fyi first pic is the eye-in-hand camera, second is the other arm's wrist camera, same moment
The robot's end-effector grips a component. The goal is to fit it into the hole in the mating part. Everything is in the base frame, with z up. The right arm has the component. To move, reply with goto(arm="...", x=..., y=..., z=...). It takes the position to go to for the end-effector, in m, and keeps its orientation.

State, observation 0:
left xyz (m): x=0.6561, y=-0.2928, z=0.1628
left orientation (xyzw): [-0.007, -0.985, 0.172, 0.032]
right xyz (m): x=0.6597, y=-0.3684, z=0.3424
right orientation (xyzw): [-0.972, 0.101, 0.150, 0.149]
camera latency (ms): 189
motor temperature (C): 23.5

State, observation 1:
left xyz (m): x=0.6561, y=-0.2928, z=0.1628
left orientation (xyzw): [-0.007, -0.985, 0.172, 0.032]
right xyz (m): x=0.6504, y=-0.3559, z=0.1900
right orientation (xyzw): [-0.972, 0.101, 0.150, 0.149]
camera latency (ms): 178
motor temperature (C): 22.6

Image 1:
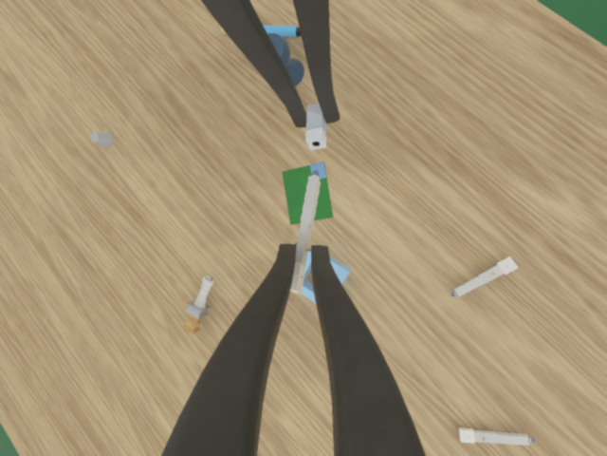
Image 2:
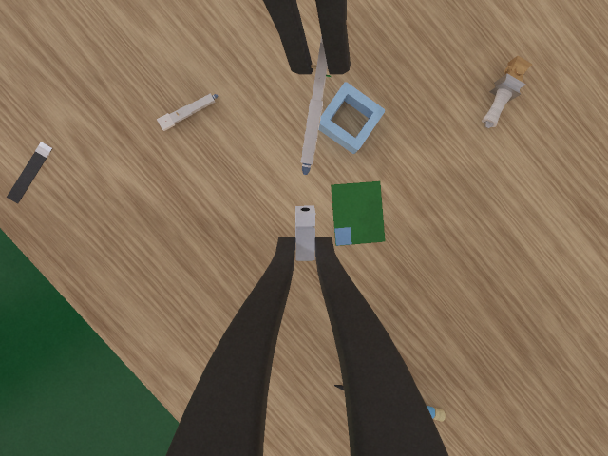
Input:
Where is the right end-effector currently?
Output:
x=0.6504, y=-0.3559, z=0.1900
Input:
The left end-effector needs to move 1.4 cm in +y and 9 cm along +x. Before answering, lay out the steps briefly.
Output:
Now at x=0.6561, y=-0.2928, z=0.1628
Move by x=0.0900, y=0.0140, z=0.0000
x: 0.6561 + 0.0900 = 0.7461
y: -0.2928 + 0.0140 = -0.2788
z: 0.1628 + 0.0000 = 0.1628
So: goto(arm="left", x=0.7461, y=-0.2788, z=0.1628)
